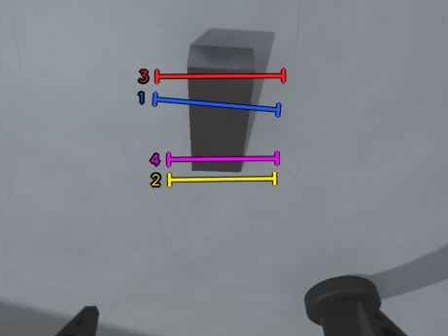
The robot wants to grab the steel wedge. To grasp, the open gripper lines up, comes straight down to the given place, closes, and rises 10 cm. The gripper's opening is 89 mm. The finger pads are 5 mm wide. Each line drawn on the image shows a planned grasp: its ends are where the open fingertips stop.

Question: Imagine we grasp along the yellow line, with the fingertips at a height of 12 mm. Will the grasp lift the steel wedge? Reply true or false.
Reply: false
